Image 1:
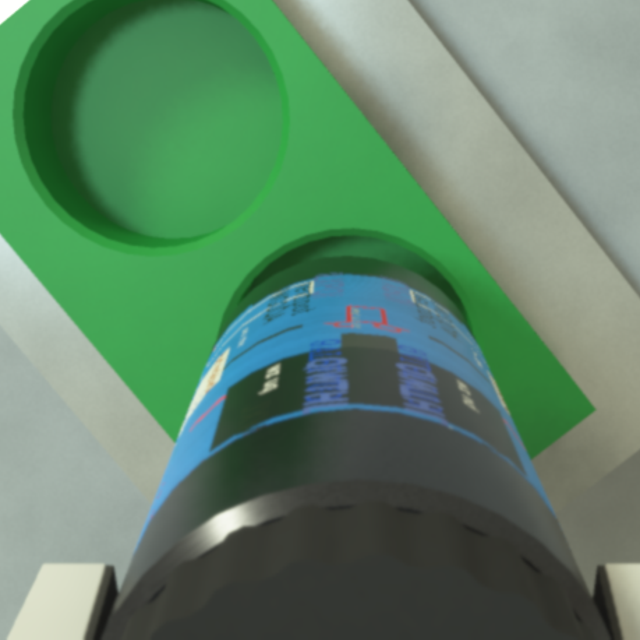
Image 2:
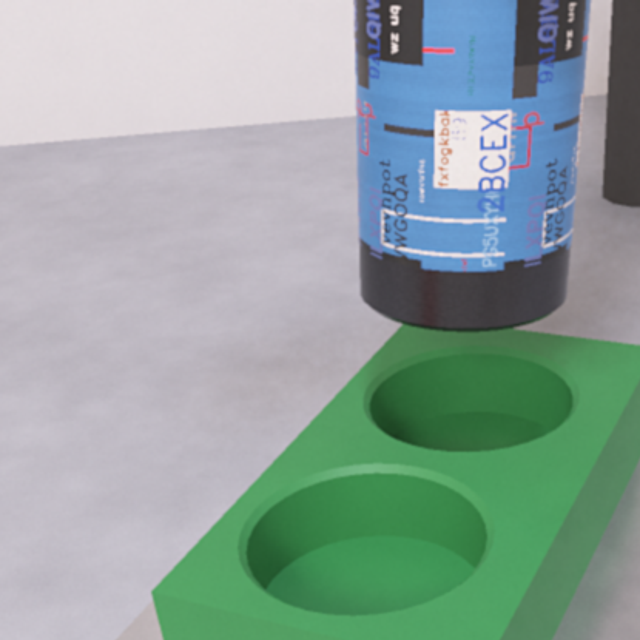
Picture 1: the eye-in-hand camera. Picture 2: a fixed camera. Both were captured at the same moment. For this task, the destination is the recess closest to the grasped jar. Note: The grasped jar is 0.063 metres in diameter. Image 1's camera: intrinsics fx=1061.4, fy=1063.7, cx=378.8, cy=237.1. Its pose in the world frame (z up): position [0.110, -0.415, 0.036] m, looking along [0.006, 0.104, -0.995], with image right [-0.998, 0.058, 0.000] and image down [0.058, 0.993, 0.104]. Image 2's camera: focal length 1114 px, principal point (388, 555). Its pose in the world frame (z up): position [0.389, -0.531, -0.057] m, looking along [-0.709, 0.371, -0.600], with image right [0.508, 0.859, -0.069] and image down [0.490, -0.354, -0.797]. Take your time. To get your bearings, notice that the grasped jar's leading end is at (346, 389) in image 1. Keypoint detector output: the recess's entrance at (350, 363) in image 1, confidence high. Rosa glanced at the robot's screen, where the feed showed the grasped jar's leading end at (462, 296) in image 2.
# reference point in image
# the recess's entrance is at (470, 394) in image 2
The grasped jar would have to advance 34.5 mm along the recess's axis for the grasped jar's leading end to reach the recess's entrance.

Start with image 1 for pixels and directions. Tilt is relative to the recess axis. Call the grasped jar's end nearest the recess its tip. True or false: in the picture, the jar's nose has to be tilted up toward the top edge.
False
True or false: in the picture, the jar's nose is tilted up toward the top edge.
True
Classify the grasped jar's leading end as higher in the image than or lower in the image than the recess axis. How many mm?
Higher, 1.6 mm
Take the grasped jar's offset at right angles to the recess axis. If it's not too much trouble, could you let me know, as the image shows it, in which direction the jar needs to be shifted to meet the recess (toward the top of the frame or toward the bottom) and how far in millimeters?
Toward the bottom of the frame, 1.6 mm
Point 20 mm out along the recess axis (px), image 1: (347, 381)
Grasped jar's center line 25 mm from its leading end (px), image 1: (347, 431)
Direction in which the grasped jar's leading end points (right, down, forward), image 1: [-0.04, -0.19, 0.98]
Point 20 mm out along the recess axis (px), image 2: (468, 338)
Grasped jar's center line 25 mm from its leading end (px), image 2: (465, 214)
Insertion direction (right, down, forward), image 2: [0.07, 0.80, 0.60]
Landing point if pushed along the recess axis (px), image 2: (465, 396)
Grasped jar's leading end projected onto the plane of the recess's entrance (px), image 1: (350, 357)
